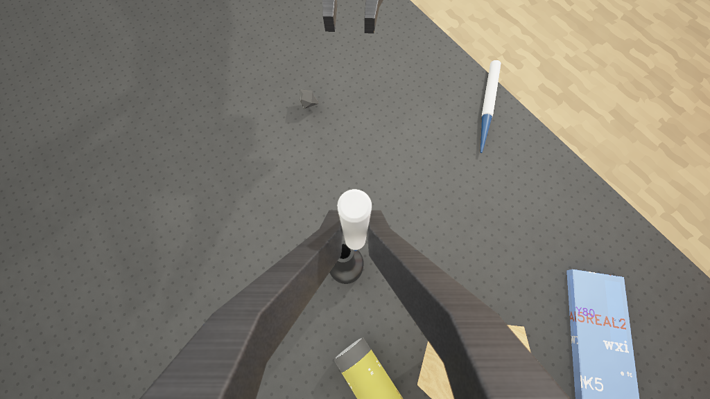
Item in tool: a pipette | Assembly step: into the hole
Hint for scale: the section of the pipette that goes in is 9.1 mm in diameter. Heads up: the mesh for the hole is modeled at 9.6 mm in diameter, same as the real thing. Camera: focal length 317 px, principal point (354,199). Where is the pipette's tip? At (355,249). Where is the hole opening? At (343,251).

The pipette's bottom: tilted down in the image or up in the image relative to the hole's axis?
Up
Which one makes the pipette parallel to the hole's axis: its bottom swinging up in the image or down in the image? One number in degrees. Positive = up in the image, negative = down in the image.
-4
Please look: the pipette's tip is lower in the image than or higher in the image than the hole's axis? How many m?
Higher, 0.0003 m
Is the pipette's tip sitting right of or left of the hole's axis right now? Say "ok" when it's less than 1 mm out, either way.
Right
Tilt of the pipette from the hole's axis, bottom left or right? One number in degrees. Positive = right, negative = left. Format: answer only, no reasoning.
0
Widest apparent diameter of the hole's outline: 15 px
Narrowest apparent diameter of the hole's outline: 15 px
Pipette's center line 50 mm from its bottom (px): (355,236)
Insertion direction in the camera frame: [0.00, 0.34, 0.94]
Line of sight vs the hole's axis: 11 degrees
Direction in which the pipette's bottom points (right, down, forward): [0.00, 0.27, 0.96]
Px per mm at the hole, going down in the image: 1.6
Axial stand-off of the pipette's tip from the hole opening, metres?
Unclear when looking along the axis: about 0.0000 to 0.0080 m. A look from the side would settle it.
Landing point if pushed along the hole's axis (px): (355,250)
